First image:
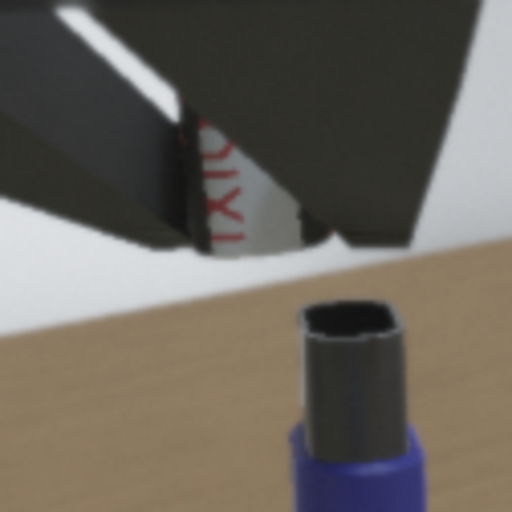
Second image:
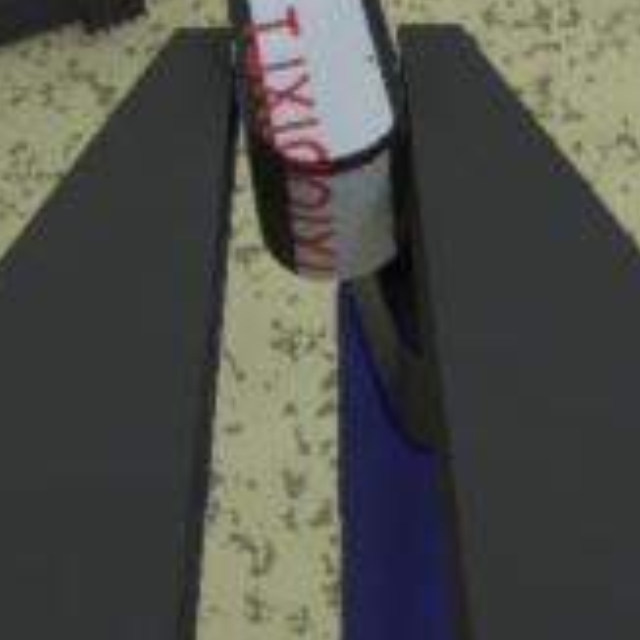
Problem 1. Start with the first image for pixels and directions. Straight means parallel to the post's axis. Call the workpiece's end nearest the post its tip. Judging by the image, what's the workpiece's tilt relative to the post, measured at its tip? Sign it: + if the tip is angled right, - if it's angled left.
3°

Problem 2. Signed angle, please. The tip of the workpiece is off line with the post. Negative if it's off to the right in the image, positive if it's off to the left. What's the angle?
-3°

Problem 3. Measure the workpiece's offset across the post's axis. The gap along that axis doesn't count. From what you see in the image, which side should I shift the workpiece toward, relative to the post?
The right

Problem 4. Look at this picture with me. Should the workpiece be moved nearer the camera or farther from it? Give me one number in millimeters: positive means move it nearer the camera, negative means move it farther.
+5.3 mm

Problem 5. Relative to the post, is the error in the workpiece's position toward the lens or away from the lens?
Away from the lens
